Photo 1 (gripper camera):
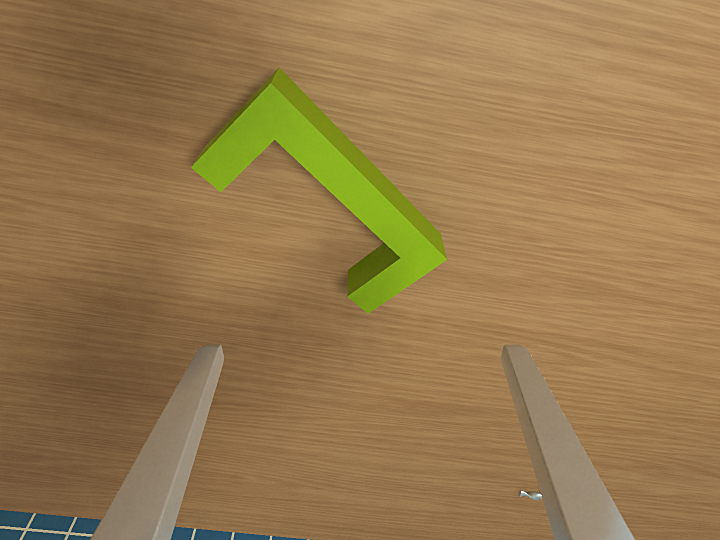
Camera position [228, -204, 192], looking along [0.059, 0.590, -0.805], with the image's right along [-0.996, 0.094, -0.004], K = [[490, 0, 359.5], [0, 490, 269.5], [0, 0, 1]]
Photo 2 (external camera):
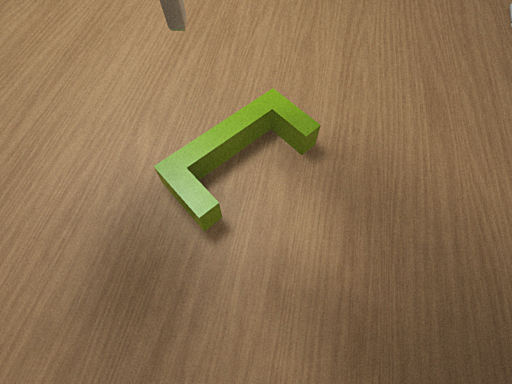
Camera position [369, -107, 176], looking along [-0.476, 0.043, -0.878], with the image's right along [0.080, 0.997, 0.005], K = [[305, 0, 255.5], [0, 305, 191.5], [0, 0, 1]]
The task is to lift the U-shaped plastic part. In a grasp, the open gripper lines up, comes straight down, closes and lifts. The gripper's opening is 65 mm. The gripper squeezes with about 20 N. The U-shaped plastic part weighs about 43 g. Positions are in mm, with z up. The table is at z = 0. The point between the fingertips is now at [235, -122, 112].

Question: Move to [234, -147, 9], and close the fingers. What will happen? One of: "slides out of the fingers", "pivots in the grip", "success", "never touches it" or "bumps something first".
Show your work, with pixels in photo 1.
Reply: Open fingertips: [270, 102] and [445, 102]
Their height above the table: 9 mm
Way in: a finger hits the U-shaped plastic part at [264, 106].
Answer: bumps something first

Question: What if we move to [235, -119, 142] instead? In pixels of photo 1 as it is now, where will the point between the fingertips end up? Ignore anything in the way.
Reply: [363, 481]
